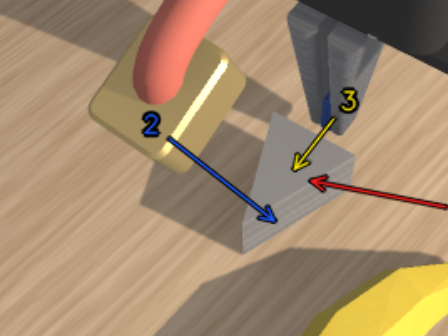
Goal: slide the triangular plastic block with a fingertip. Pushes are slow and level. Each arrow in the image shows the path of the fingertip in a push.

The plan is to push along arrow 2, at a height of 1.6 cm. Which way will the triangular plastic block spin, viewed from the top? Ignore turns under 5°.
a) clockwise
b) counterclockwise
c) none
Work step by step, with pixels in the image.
The push goes from (169, 138) to (273, 220).
In the image, it goes mostly right.
The center of mass is at (290, 178). Projected to the push's height, it's at (290, 172).
The push's line passes below the center of mass.
Pushing right, below the center of mass, turns it counterclockwise.
Answer: b
